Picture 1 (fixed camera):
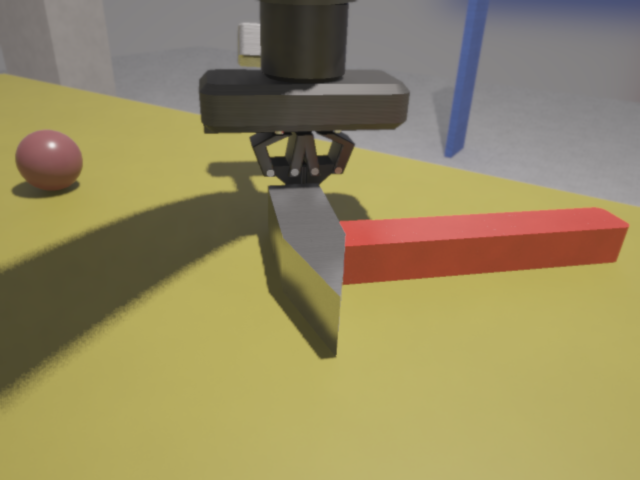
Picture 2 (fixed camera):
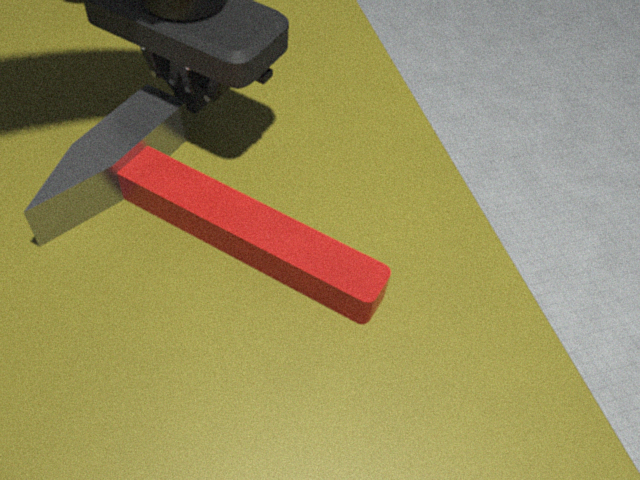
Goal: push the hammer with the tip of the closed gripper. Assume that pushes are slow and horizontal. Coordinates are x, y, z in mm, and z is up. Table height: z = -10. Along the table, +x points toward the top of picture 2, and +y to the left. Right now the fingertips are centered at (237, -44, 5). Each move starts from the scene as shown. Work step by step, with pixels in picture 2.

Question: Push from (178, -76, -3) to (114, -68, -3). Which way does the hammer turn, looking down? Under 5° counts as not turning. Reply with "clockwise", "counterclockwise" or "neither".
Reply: Center of mass: (130, 160)
Path: (235, 174) to (213, 254)
Looking along the push, its line passes 65 mm left of the center of mass.
Pushing on the left turns it clockwise.
Answer: clockwise

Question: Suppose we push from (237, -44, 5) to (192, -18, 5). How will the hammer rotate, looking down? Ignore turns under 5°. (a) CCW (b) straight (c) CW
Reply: Center of mass: (130, 160)
Path: (195, 102) to (145, 145)
Looking along the push, its line passes 1 mm right of the center of mass.
That leaves almost no lever to turn it.
Answer: b
